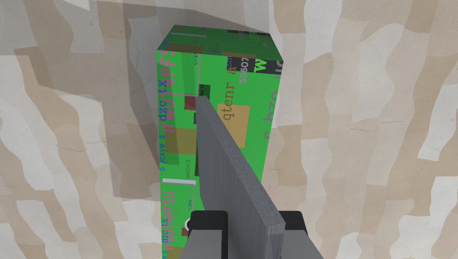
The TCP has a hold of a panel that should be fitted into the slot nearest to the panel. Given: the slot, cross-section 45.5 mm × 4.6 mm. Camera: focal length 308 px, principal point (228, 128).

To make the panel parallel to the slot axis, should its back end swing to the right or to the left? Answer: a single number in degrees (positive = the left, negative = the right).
18
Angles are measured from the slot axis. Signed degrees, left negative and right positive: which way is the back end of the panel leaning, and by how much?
+18°
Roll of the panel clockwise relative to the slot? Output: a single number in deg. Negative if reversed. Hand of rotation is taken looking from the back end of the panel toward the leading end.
-5
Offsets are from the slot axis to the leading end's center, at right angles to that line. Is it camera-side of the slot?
Yes.
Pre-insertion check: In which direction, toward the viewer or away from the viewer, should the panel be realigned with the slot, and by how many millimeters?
Away from the viewer, 3.2 mm
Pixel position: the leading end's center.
(202, 150)
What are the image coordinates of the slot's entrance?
(201, 134)
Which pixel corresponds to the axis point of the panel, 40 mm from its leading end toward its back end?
(238, 232)
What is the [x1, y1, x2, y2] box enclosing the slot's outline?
[194, 84, 210, 176]
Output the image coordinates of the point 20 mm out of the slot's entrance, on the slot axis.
(197, 162)
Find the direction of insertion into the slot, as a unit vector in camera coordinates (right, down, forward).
[0.00, -0.50, 0.86]
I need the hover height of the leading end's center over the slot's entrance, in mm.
16.5 mm
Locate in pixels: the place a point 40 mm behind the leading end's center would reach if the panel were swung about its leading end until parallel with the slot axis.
(192, 236)
